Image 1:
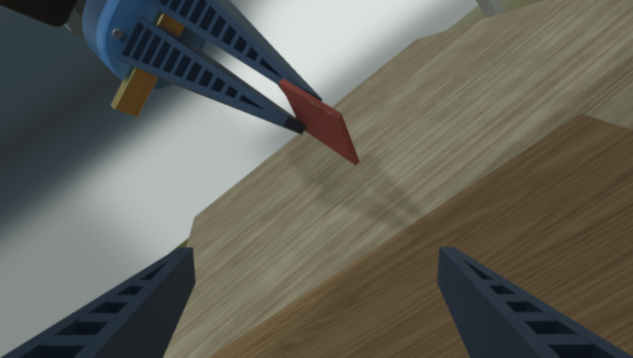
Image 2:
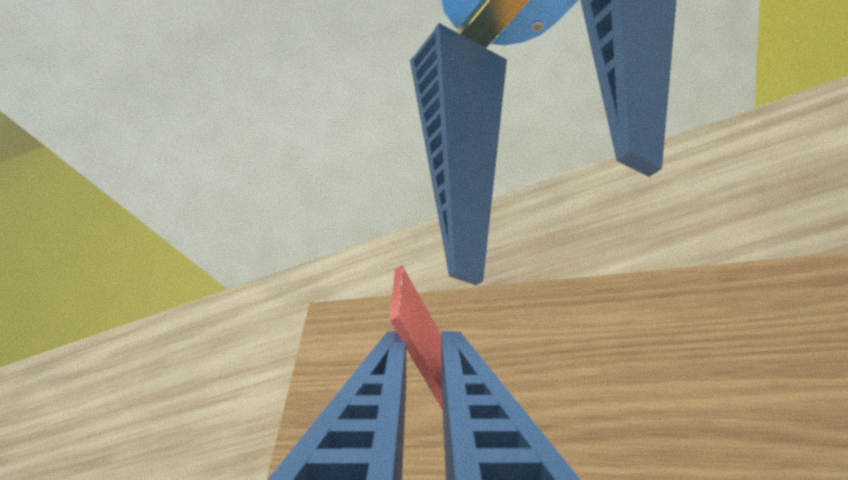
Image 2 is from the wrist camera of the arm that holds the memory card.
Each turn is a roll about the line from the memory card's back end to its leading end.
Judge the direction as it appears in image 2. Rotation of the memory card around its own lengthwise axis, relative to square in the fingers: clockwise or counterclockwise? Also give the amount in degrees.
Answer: counterclockwise, 27°

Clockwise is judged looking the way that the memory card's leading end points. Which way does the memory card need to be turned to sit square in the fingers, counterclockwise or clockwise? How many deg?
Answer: clockwise, 27°

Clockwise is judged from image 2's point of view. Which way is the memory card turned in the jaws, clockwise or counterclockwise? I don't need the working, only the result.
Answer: counterclockwise

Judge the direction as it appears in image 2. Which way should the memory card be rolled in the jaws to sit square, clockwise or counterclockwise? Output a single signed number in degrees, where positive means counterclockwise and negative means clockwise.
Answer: -27
